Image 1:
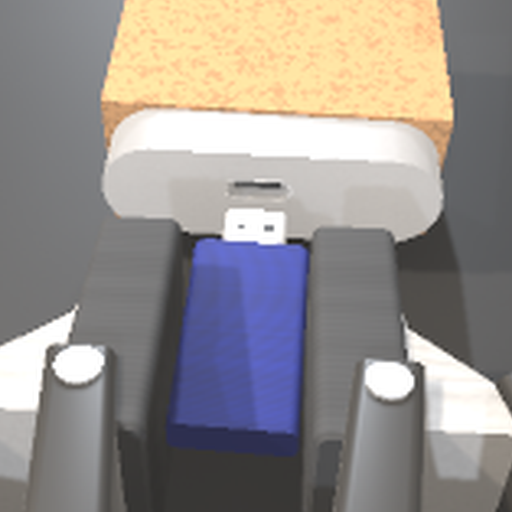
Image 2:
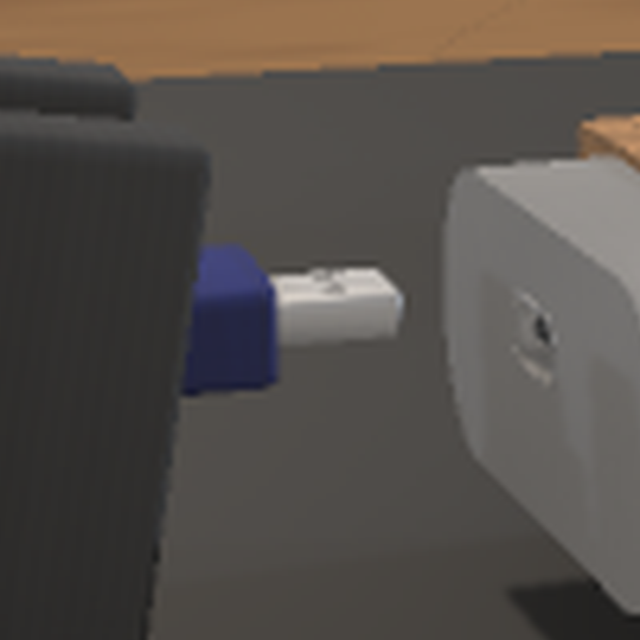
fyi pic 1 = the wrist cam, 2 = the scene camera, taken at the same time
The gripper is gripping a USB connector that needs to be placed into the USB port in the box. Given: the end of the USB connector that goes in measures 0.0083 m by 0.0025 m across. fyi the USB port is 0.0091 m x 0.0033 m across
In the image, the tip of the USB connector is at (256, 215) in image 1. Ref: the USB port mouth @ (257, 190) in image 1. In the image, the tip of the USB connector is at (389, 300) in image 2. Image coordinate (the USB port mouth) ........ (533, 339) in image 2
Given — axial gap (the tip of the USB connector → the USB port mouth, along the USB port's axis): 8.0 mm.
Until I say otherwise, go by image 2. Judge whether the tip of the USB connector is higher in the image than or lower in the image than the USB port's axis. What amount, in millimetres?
2.7 mm higher

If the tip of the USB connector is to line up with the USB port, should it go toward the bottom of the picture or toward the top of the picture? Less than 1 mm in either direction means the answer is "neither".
Down
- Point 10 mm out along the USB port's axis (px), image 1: (254, 241)
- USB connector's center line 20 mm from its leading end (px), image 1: (243, 333)
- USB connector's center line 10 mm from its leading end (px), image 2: (204, 318)
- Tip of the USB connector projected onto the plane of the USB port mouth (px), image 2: (532, 286)
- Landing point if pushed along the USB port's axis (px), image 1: (259, 175)

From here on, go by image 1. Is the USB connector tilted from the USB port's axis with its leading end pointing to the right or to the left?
Right

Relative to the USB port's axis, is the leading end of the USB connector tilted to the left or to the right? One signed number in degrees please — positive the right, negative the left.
2

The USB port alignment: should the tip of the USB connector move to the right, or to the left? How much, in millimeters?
0.1 mm left
